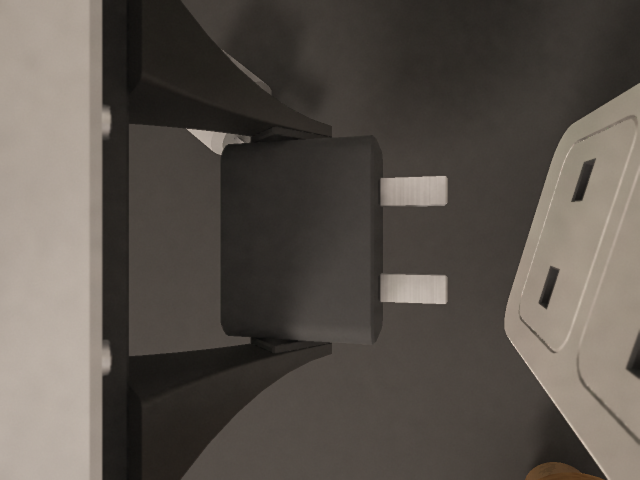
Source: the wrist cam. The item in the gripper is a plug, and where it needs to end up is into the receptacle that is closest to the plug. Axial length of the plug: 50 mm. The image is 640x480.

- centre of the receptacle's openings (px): [565, 234]
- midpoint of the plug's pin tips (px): [447, 239]
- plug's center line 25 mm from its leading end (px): [338, 239]
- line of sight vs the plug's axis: 86°
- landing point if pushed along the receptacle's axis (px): [547, 266]
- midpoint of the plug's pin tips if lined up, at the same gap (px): [458, 208]
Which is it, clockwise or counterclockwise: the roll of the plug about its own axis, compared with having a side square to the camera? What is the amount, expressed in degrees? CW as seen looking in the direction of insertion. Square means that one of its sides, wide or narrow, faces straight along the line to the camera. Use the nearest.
0°
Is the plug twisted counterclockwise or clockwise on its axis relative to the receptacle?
counterclockwise
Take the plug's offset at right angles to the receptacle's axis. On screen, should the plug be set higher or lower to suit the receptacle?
higher
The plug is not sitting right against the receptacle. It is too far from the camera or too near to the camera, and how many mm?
Too far from the camera, by 4.9 mm.
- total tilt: 15°
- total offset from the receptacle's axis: 8.6 mm
